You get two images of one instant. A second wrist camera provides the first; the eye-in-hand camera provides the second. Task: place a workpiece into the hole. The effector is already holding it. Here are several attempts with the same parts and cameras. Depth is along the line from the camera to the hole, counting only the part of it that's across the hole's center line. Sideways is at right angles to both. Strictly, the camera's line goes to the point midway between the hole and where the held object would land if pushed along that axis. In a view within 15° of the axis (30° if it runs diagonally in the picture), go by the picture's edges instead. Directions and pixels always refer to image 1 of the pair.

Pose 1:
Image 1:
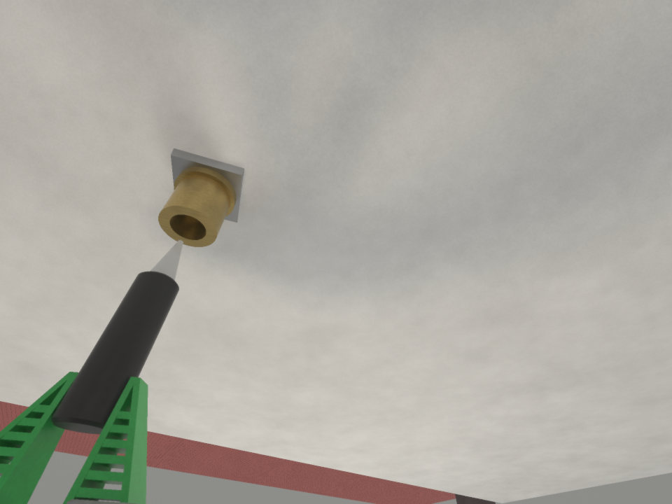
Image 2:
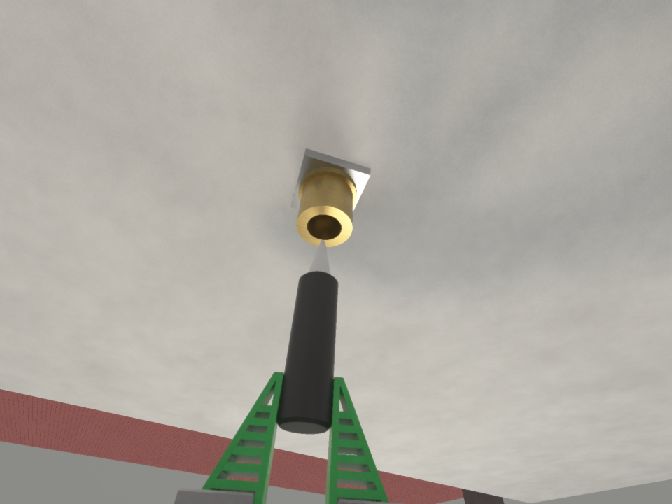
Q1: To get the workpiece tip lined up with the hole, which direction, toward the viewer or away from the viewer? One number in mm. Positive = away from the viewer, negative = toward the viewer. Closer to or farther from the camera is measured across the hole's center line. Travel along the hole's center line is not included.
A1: 0.0
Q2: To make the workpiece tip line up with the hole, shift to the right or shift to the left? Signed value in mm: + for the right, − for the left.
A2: 0.0
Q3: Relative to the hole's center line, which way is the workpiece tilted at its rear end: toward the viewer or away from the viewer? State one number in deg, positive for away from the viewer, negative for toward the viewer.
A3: 0

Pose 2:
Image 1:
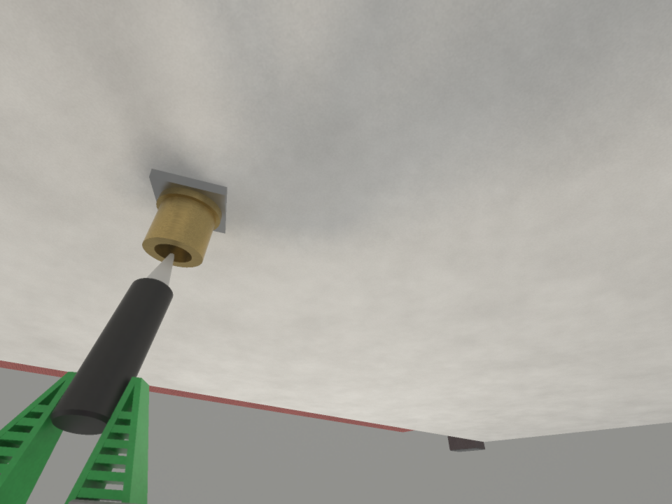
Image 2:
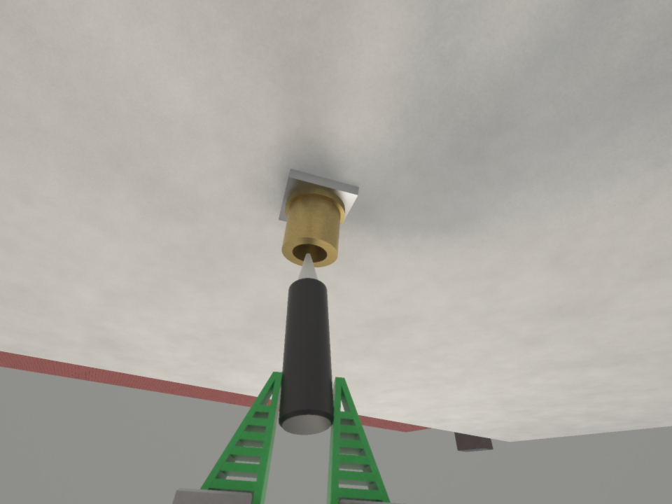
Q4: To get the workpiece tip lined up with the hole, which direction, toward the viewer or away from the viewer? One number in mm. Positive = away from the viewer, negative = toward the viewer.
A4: -0.8
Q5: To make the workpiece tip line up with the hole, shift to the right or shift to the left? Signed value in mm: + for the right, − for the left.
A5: 0.3
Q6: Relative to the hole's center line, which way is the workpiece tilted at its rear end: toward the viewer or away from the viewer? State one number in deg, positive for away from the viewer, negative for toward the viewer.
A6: -19

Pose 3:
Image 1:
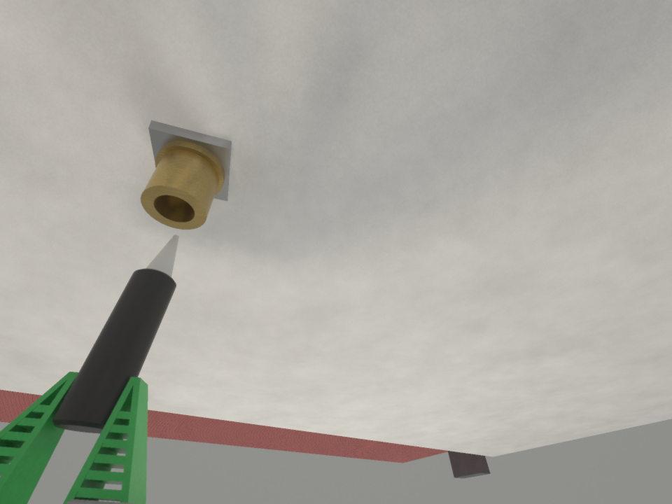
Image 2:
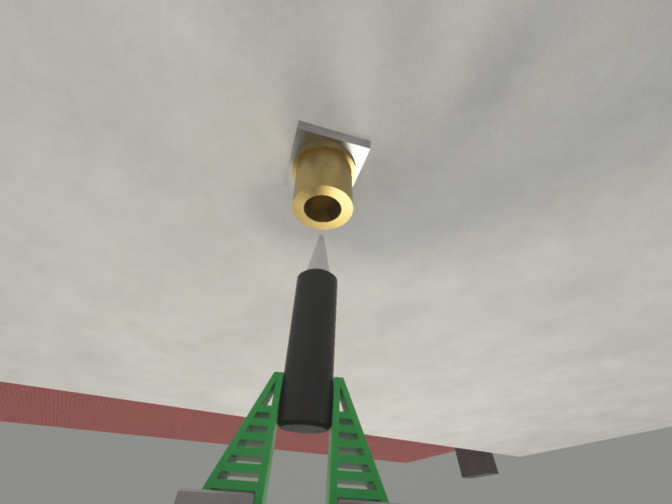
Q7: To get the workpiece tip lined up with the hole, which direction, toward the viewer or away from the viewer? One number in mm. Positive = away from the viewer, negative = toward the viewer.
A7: -7.5
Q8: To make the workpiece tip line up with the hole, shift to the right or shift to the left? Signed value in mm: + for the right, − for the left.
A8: -4.6
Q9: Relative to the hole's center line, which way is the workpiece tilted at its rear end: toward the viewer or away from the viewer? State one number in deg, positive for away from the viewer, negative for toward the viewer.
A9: 0

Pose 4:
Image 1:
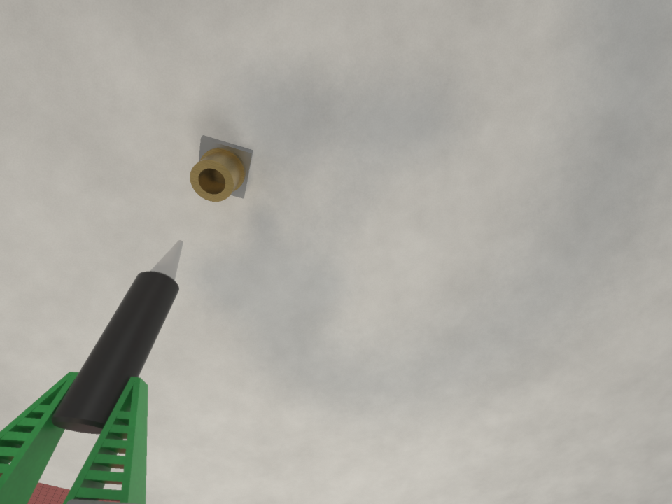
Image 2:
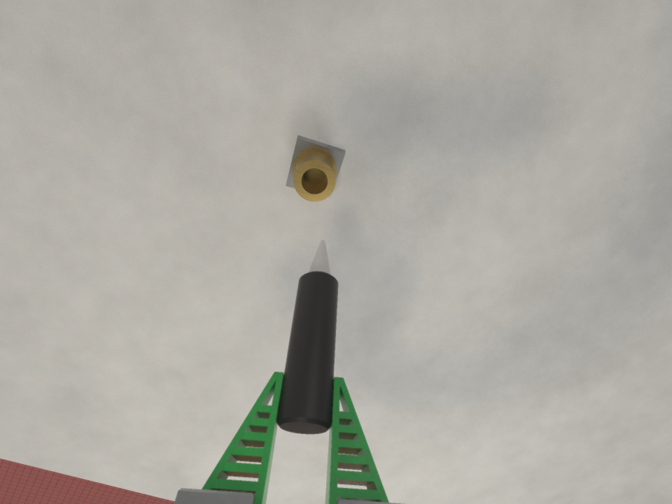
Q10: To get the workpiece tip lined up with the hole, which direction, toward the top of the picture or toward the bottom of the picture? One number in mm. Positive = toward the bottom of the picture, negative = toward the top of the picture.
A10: -7.4
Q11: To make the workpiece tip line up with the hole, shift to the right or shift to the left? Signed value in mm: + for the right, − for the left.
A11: -3.7
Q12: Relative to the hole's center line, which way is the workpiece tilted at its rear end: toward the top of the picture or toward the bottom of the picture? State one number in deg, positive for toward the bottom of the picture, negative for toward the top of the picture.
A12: 18

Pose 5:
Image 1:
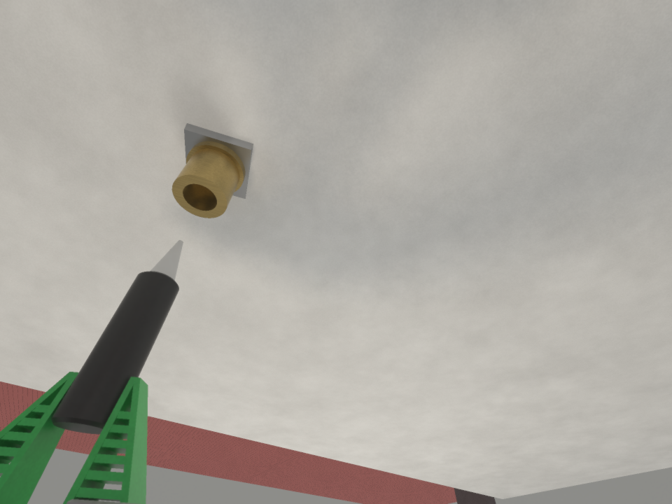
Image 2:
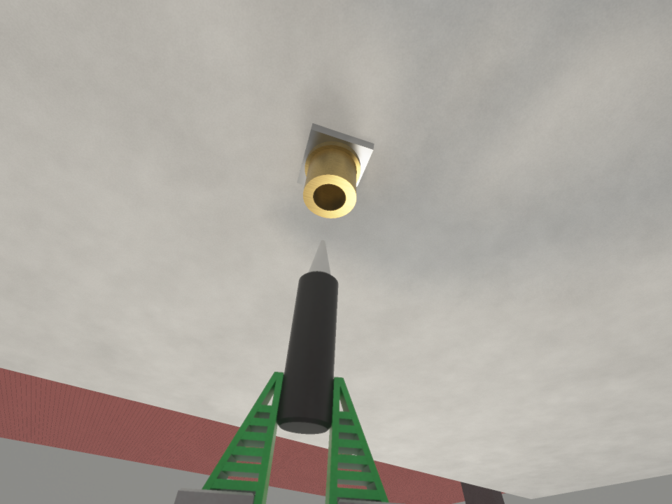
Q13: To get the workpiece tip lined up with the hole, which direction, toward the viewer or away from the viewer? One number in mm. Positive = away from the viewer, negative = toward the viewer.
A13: -4.5
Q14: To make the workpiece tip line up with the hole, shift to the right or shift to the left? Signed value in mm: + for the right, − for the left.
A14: -1.9

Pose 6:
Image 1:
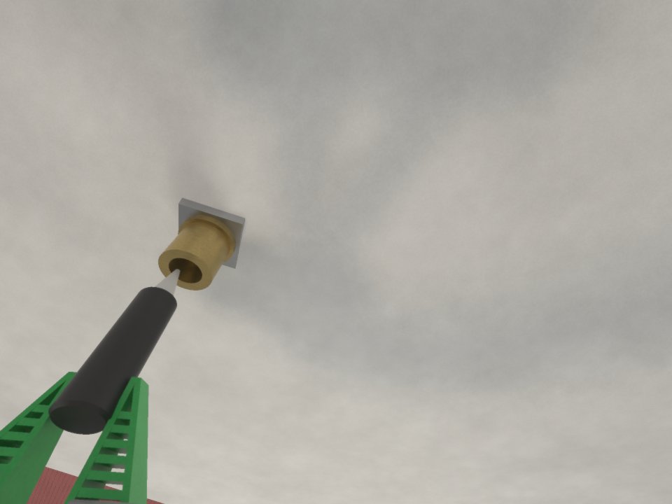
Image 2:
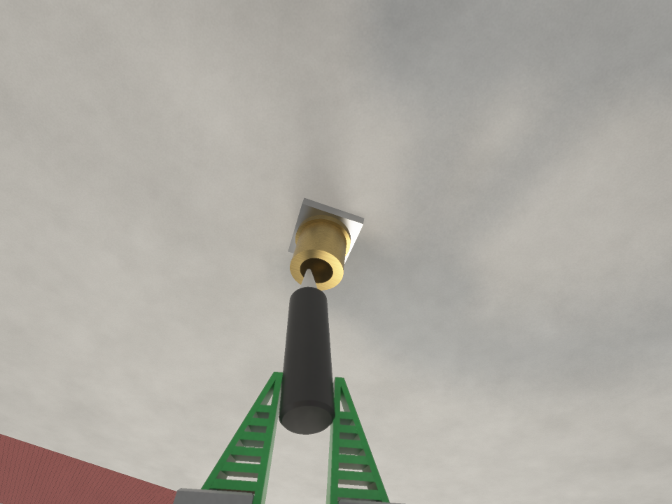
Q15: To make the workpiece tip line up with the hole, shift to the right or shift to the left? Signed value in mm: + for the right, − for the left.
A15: 2.8
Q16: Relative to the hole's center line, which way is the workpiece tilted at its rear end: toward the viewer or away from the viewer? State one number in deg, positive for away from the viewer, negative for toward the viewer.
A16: -12
